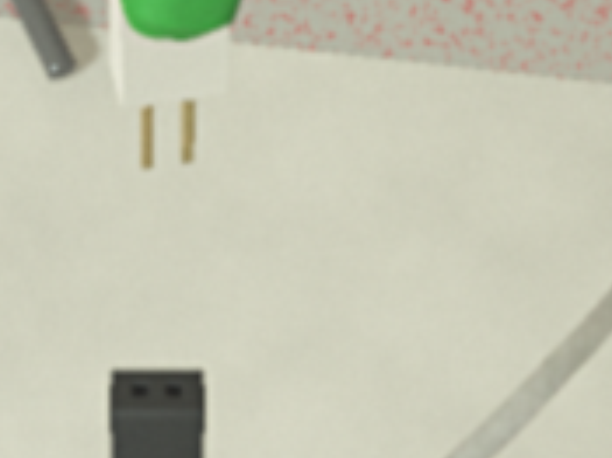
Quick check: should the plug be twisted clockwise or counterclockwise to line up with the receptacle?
clockwise

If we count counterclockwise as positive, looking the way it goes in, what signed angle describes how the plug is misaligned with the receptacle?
12°

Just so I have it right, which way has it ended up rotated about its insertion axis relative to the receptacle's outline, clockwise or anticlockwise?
Anticlockwise

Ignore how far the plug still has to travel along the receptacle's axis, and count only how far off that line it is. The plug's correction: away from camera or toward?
Away from the camera.
